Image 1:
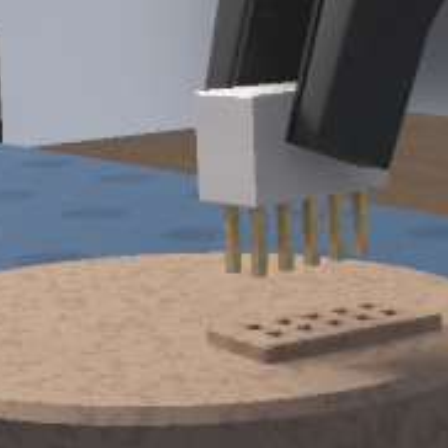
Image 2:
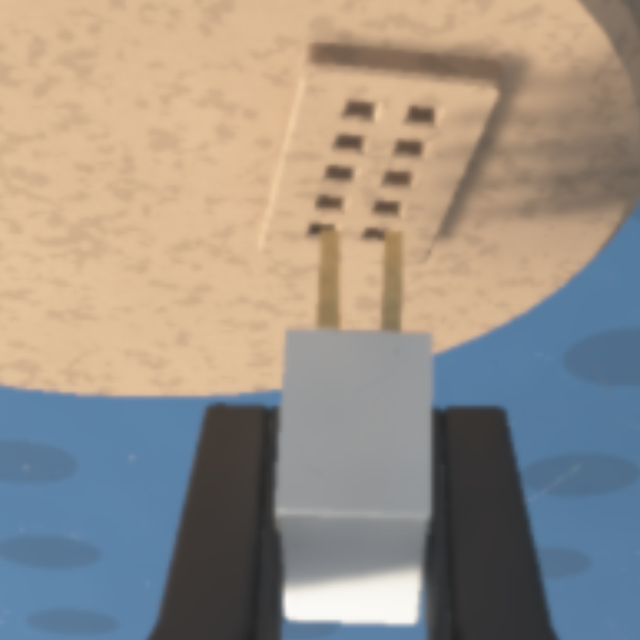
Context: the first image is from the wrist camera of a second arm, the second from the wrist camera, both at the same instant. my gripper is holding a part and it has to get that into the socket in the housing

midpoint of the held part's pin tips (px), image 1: (299, 263)
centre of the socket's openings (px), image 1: (325, 319)
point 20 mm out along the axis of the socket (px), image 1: (324, 181)
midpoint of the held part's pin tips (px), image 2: (361, 292)
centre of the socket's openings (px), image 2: (370, 177)
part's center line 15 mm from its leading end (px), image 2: (356, 455)
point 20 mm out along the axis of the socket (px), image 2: (371, 390)
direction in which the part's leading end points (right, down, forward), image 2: [0.04, -0.86, 0.51]
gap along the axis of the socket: 9 mm
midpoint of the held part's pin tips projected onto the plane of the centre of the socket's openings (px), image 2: (361, 203)
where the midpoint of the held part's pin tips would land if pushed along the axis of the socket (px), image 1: (300, 324)

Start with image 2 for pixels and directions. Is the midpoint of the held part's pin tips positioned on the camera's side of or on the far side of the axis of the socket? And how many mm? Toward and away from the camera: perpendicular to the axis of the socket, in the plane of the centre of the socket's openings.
4 mm to the far side

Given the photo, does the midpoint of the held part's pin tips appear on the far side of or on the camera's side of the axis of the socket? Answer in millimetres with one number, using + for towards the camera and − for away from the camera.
-4

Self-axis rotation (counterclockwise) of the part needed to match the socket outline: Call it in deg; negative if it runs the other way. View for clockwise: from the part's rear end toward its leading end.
-10

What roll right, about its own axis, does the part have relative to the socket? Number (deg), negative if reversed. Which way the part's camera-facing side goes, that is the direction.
-10

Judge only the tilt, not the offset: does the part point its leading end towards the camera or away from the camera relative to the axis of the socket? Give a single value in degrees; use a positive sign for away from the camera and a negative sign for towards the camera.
0

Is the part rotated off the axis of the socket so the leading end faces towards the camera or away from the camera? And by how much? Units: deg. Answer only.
0°

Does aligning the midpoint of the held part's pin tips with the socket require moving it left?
no

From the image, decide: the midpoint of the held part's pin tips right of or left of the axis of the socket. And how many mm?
1 mm left

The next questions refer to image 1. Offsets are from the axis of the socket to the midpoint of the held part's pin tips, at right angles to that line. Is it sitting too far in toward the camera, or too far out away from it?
Too far in toward the camera

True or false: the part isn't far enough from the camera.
True
